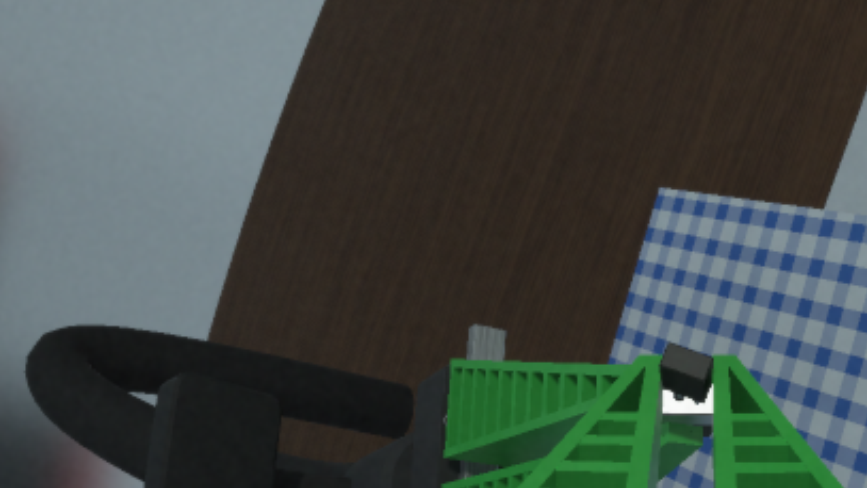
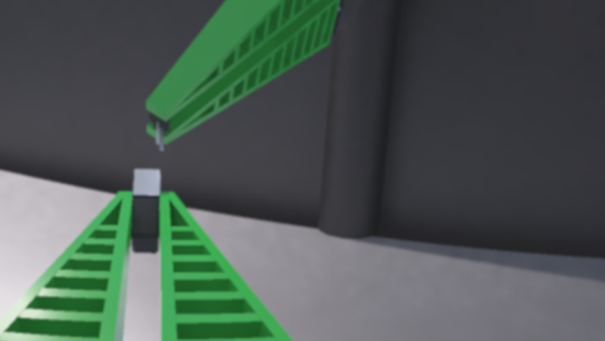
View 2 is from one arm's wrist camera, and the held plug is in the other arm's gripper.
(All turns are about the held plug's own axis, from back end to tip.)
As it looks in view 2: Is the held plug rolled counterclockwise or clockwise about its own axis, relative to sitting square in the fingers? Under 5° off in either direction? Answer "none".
Counterclockwise
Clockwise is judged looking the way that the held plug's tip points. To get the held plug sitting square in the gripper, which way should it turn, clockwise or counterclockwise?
Counterclockwise
